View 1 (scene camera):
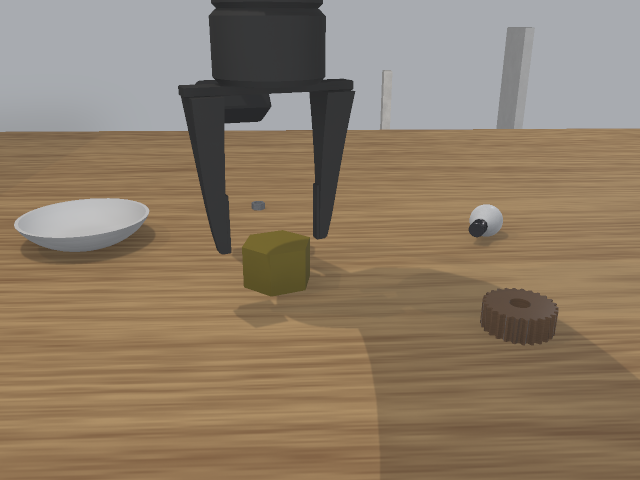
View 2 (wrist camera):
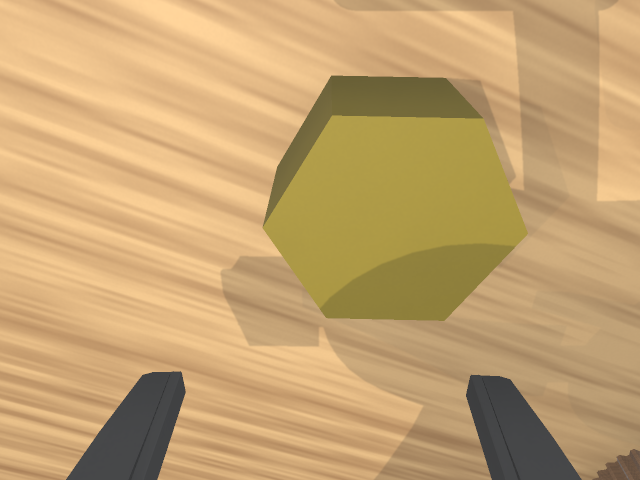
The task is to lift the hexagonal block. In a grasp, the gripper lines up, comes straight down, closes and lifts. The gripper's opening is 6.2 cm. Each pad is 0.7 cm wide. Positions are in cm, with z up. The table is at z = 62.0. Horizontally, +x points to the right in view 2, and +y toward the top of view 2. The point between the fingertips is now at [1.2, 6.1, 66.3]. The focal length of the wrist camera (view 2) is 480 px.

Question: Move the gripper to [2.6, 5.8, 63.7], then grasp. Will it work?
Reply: No.
